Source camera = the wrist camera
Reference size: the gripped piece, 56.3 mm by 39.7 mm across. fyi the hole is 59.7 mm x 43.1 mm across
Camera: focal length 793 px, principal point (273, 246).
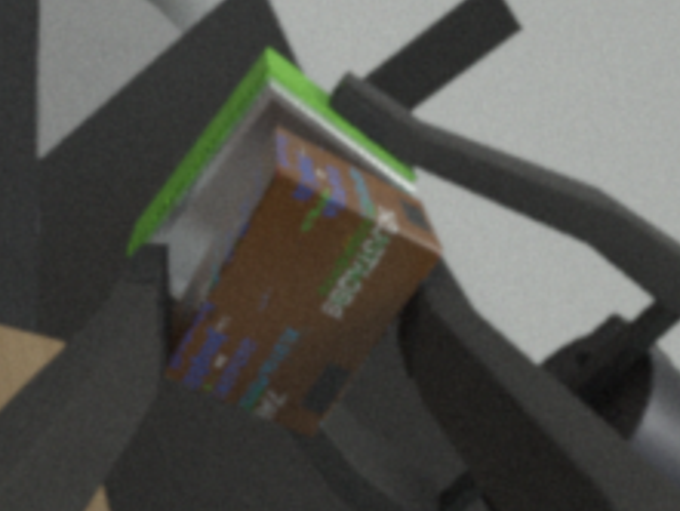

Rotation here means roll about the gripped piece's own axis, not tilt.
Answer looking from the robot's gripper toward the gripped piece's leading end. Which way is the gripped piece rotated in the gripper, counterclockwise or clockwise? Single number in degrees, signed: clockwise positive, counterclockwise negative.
27
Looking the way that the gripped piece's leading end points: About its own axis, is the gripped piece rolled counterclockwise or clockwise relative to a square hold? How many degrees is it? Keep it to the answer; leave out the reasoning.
27 deg clockwise
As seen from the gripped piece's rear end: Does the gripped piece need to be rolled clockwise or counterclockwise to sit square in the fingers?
counterclockwise
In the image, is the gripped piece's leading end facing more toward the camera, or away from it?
away
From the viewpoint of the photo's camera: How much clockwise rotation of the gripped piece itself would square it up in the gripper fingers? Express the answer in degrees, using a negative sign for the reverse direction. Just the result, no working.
-27
